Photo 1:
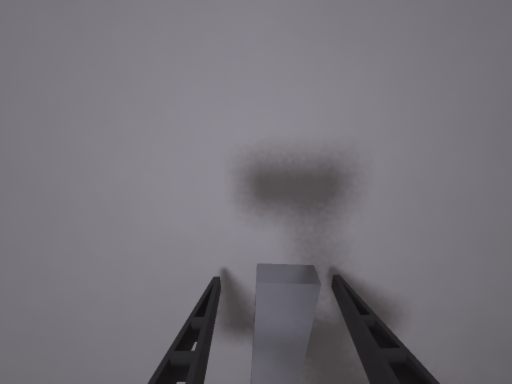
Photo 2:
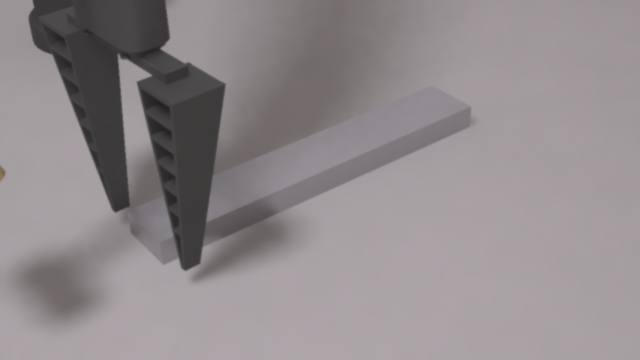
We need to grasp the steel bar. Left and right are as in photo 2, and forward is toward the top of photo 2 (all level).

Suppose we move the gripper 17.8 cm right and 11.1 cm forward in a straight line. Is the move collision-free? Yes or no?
No
